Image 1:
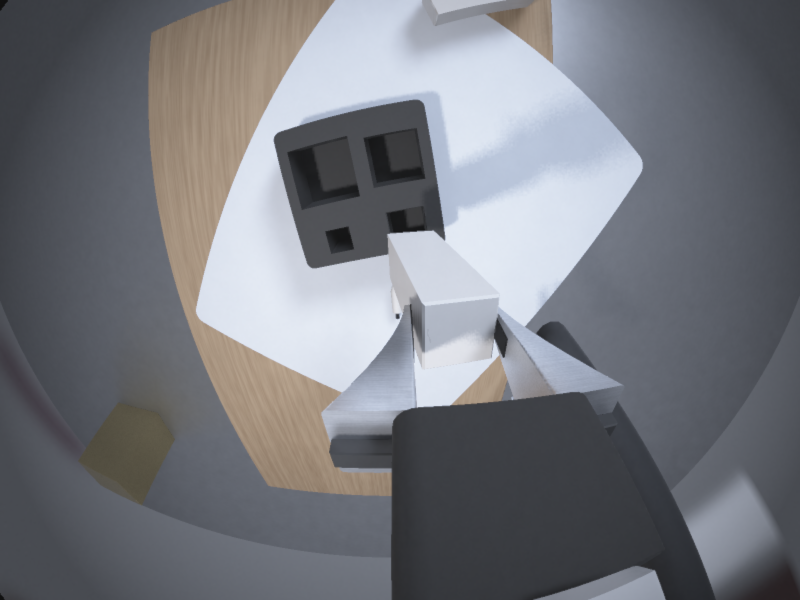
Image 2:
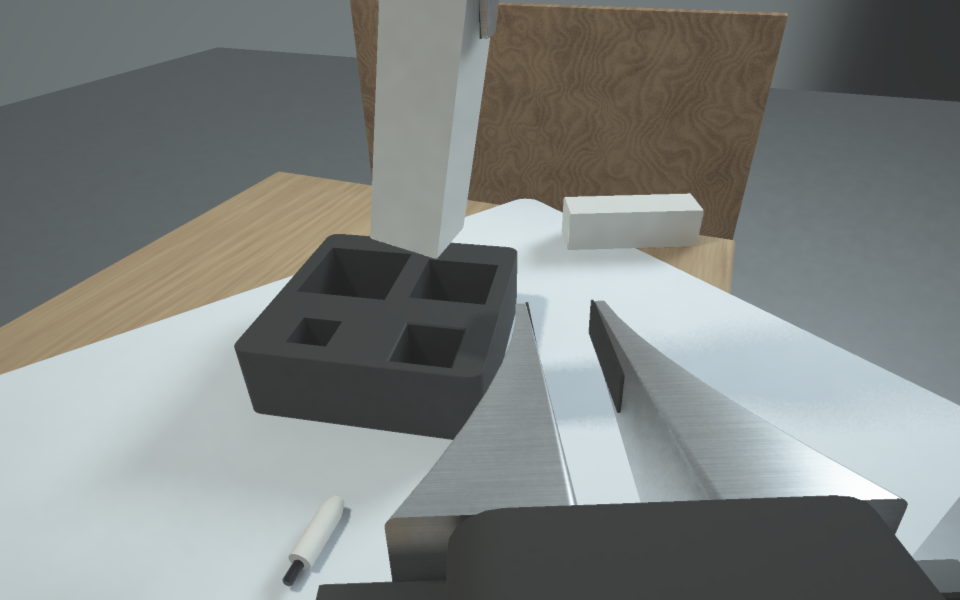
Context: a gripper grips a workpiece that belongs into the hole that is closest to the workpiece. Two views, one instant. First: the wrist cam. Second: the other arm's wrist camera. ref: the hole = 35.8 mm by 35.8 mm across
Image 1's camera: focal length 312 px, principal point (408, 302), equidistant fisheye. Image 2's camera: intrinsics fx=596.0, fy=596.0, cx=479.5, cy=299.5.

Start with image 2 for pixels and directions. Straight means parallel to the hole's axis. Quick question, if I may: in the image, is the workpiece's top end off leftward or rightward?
It is off 9° rightward.

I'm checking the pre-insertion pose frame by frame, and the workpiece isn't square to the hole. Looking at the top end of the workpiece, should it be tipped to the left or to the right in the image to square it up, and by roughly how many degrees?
To the left, about 9°

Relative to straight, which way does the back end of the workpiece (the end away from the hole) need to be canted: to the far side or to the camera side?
Far side

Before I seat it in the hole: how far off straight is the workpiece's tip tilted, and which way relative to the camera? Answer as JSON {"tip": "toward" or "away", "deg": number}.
{"tip": "away", "deg": 3}

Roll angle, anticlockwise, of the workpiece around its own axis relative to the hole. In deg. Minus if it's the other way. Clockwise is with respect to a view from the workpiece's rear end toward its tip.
-8

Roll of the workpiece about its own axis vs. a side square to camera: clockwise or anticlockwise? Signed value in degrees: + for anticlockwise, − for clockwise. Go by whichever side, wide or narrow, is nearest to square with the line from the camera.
-22

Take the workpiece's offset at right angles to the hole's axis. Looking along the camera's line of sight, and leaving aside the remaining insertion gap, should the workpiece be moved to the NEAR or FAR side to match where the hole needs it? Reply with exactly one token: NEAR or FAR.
FAR

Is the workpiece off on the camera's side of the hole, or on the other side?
the camera's side
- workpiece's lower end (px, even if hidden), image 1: (411, 253)
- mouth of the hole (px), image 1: (407, 227)
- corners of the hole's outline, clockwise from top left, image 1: (386, 213), (422, 206), (428, 241), (393, 247)
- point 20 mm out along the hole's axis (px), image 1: (408, 232)
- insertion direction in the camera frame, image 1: [-0.03, -0.48, 0.88]
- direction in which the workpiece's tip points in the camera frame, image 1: [-0.18, -0.44, 0.88]
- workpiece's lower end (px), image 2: (418, 234)
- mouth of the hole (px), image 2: (428, 343)
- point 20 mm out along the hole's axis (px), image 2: (425, 315)
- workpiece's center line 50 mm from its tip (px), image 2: (426, 139)
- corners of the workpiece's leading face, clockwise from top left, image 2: (373, 239), (402, 212), (460, 230), (435, 258)
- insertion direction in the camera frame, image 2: [0.02, 0.83, 0.55]
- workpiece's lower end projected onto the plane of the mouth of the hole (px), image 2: (427, 346)
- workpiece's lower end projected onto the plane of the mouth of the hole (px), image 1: (408, 229)

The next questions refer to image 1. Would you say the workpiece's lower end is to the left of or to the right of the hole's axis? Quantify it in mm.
right, 1 mm

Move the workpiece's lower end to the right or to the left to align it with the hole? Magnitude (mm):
left, 1 mm
